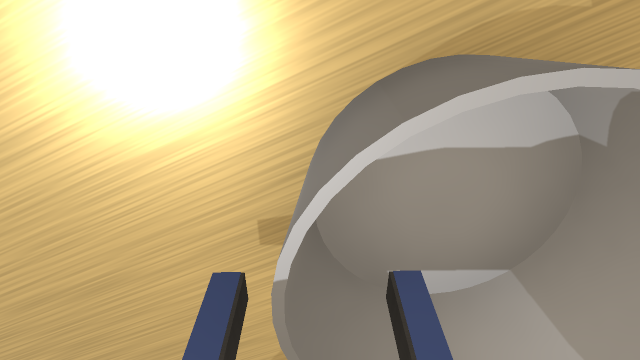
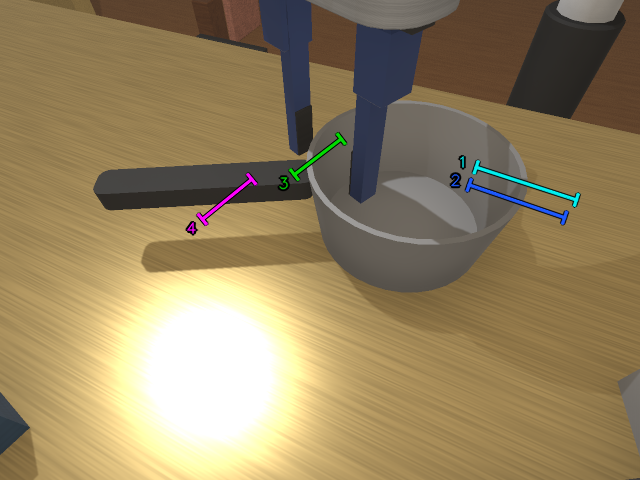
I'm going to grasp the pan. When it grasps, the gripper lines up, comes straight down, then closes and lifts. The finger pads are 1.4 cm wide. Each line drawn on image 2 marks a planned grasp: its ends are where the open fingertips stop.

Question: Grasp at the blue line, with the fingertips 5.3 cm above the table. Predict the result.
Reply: It swings in the fingers, since they grip too far from its center of mass.
